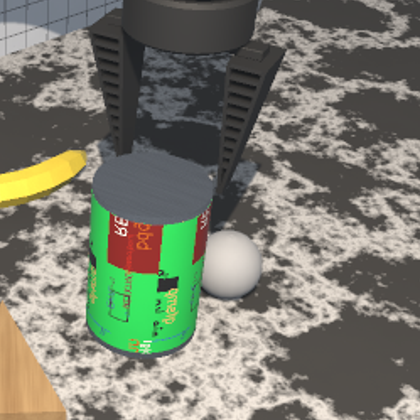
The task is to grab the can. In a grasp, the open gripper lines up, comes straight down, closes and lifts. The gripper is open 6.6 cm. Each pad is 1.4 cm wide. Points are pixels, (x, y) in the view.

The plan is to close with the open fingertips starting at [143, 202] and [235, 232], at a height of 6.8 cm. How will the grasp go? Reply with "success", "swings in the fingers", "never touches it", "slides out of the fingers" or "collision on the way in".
collision on the way in
